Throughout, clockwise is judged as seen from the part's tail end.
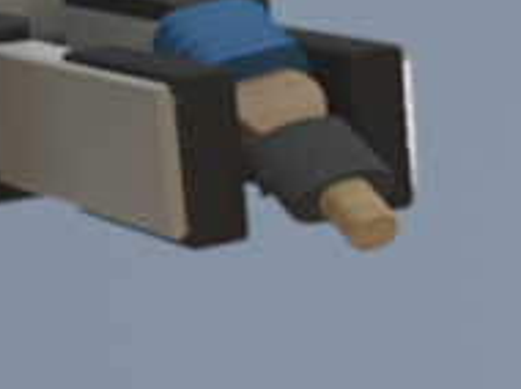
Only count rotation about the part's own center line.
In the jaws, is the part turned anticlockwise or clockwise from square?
Clockwise
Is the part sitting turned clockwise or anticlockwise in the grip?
Clockwise
